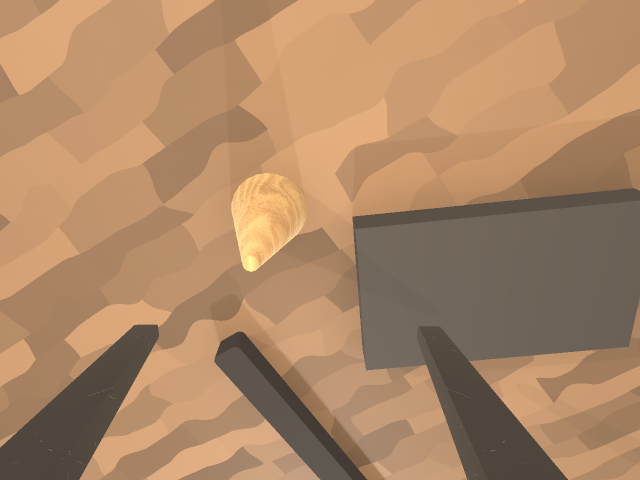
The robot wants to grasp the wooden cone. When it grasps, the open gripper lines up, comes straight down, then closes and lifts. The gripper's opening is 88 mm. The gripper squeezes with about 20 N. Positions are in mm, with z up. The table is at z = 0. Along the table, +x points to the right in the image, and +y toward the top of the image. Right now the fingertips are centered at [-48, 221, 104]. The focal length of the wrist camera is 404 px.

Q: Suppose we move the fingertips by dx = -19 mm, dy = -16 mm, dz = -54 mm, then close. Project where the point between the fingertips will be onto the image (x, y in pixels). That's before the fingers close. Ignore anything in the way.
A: [256, 293]

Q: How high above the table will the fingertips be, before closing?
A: 50 mm

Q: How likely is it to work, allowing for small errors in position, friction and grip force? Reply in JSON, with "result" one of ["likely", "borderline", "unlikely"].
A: {"result": "unlikely"}

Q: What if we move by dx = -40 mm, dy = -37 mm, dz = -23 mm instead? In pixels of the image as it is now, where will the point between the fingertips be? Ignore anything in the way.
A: [201, 372]

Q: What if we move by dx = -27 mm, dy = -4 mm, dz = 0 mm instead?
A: [211, 340]
